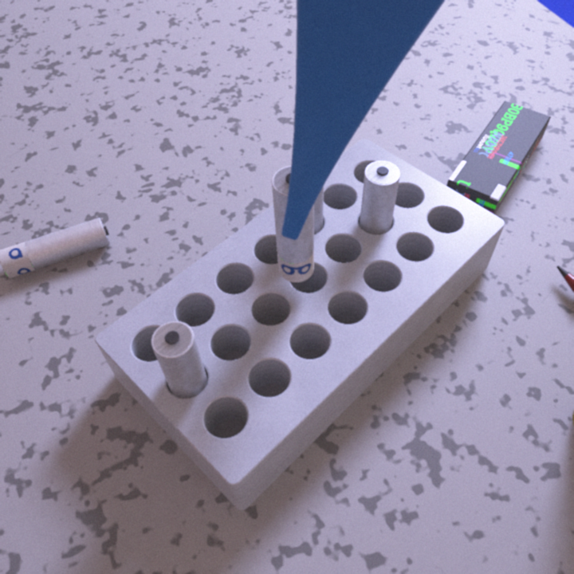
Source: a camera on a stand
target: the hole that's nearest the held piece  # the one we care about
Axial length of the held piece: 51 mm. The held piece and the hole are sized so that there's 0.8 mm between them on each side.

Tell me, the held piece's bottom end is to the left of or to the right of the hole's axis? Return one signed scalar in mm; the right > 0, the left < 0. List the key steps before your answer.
Tip at (296, 268), hole at (308, 277)
Gap along the axis ≈ 8.3 mm
Pushed straight in, it lands at (296, 280)
Its miss has a component of 11.6 px to the left
Scale that way ≈ 2.4 px/mm
Offset = 11.6 / 2.4 = 4.8 mm
So: -4.8

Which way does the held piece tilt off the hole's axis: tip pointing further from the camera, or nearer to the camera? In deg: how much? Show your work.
Tip at (296, 268)
10 mm back along its center line: (295, 253)
If it were straight, that would be at (295, 252)
The difference has a component of 0.4 px nearer to the camera
At about 2.0 px/mm, that's 0.4 / 2.0 = 0.2 mm
Its upper end leans asin(0.2 / 10) = 1° that way, so its tip points further from the camera
So: Further, 1°

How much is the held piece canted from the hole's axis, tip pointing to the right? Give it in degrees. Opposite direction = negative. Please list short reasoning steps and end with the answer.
Tip at (296, 268)
10 mm back along its center line: (295, 253)
If it were straight, that would be at (295, 252)
The difference has a component of 0.2 px to the left
At about 2.56 px/mm, that's 0.2 / 2.56 = 0.1 mm
Its upper end leans asin(0.1 / 10) = 1° that way, so its tip points to the right
So: 1

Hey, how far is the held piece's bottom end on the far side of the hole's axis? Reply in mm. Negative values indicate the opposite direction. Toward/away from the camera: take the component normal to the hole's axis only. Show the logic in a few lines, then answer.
Tip at (296, 268), hole at (308, 277)
Gap along the axis ≈ 8.3 mm
Pushed straight in, it lands at (296, 280)
Its miss has a component of 3.4 px nearer to the camera
Scale that way ≈ 1.93 px/mm
Offset = 3.4 / 1.93 = 1.8 mm
So: -1.8

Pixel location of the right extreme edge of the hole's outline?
(327, 276)

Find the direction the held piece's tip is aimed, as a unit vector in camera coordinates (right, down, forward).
[0.04, 0.57, 0.82]

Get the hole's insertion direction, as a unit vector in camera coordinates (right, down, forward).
[0.03, 0.58, 0.81]

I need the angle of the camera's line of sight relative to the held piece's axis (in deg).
36°
